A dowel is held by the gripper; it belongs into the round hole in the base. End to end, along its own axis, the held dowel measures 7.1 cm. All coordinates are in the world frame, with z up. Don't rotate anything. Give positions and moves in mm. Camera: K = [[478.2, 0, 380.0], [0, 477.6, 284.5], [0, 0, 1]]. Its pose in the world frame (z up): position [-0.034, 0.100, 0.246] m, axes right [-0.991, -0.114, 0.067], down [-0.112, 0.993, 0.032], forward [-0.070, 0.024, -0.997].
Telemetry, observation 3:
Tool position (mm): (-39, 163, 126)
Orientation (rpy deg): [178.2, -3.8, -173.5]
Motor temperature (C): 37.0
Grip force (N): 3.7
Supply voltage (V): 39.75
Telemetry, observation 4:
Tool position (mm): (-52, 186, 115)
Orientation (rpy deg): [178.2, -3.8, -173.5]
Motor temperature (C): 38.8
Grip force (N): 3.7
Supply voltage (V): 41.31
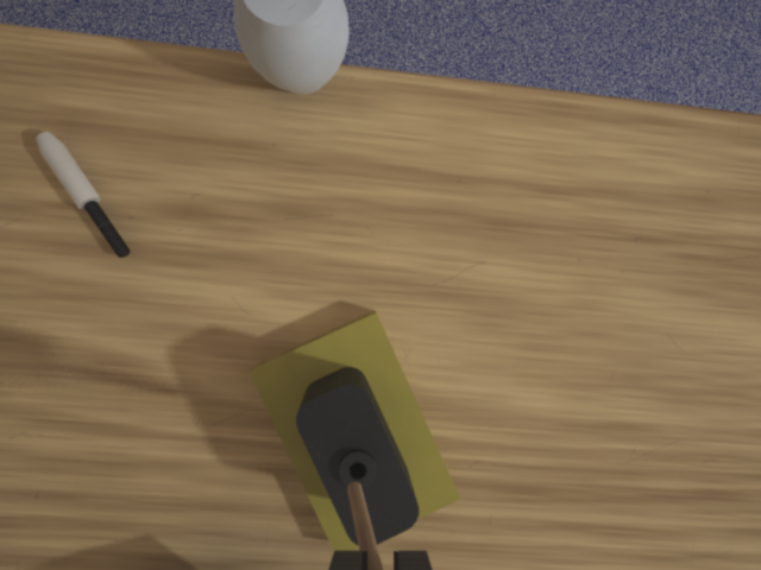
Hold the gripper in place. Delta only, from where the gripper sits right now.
(0, 0, 0)

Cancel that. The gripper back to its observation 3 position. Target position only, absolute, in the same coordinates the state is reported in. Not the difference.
(-39, 163, 126)
